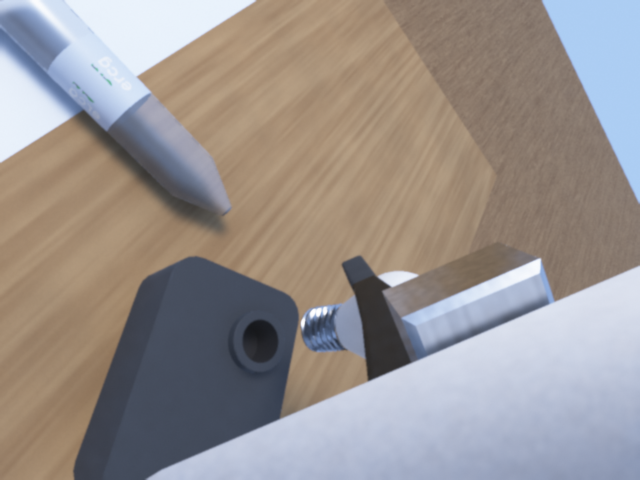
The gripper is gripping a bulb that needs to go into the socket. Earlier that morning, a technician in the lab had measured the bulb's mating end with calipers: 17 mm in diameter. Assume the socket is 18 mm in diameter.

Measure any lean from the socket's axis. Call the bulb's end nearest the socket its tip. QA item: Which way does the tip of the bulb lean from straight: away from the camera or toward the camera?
The tip leans 9° toward the camera.
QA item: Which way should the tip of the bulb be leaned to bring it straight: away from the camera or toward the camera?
The tip should be leaned 9° away from the camera.
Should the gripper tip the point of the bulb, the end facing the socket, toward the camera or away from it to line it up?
Away from it
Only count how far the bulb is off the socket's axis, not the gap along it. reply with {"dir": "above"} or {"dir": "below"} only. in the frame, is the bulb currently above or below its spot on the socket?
{"dir": "above"}
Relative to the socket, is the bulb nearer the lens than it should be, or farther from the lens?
Farther
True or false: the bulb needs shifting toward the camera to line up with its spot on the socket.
True
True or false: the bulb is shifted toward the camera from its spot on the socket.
False
